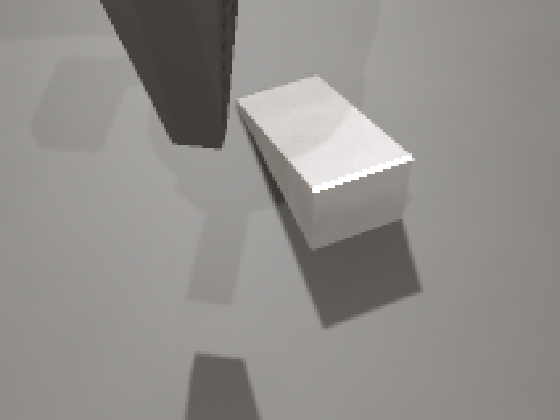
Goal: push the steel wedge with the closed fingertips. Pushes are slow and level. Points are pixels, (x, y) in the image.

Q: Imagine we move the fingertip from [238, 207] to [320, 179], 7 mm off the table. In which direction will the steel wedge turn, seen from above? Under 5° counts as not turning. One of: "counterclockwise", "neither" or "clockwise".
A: counterclockwise

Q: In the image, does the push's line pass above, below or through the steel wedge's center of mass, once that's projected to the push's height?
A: Below it

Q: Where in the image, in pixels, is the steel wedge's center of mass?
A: [327, 159]

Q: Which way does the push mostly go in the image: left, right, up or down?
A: right
